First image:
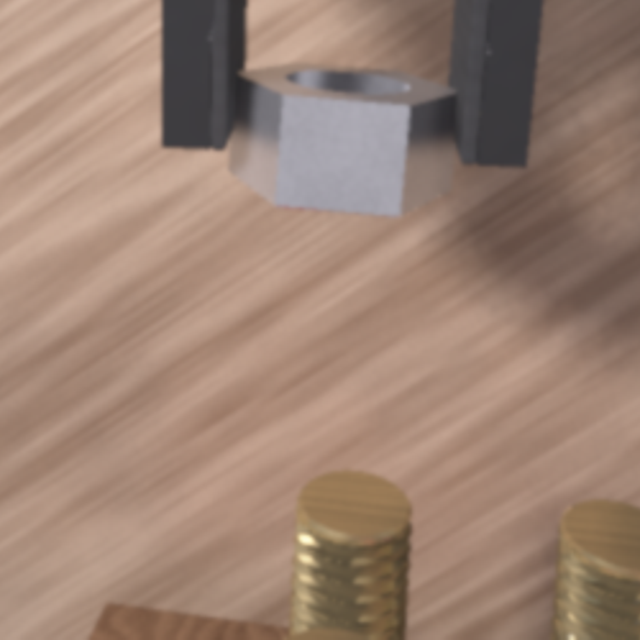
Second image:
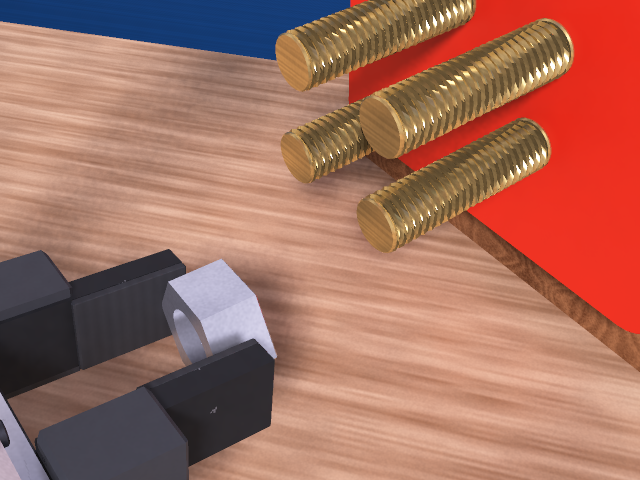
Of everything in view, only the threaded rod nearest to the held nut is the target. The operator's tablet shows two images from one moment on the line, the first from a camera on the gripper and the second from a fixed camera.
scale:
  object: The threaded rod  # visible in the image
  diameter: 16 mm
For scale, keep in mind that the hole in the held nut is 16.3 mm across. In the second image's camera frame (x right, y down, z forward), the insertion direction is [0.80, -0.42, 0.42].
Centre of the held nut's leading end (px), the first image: (338, 182)
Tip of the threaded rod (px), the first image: (354, 500)
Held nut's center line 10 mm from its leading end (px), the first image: (345, 108)
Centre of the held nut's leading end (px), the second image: (243, 317)
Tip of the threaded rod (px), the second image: (374, 226)
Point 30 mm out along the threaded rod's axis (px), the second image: (276, 278)
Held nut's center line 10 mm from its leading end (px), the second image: (205, 335)
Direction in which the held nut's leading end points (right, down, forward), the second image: [0.82, -0.37, 0.43]
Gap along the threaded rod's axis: 42 mm
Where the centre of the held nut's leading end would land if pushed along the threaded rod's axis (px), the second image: (385, 239)
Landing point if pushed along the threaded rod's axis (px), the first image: (322, 491)
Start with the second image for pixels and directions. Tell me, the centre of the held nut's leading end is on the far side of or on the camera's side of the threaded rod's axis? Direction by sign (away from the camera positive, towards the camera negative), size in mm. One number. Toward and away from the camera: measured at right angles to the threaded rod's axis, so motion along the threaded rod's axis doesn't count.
-2
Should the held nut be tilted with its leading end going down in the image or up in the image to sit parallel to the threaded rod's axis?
Up
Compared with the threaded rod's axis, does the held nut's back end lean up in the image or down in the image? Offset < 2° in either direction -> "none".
Up
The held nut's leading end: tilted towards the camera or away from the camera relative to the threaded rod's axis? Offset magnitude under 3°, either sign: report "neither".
neither
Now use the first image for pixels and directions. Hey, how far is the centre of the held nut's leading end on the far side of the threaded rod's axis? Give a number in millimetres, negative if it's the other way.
1
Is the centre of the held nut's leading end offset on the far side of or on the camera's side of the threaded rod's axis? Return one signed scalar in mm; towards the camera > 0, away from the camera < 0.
-1
